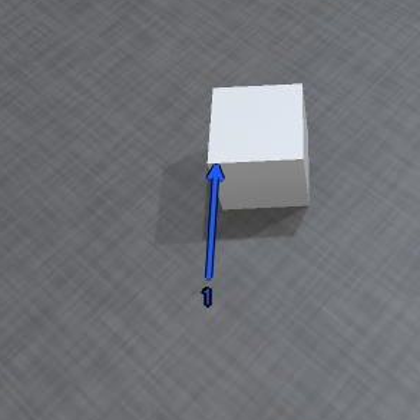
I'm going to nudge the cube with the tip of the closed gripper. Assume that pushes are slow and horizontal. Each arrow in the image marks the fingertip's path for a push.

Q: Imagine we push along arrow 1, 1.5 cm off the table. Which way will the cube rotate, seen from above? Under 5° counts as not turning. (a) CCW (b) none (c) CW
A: c

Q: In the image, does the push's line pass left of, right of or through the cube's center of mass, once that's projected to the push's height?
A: Left of it

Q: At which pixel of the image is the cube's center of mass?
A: [261, 147]

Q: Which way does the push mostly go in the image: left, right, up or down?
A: up

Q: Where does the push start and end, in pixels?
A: From [208, 277] to [216, 166]
